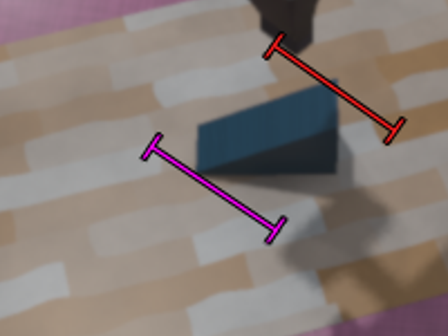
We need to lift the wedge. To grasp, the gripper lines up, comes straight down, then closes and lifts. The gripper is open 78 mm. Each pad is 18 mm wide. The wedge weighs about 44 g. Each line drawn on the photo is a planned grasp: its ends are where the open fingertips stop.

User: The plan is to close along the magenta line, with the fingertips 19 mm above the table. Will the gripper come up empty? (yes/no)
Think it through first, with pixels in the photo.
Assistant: Open fingertips: [151, 146] and [275, 230]
Way in: clear.
Between the pads: nothing. They close 16 mm short of it.
Answer: yes
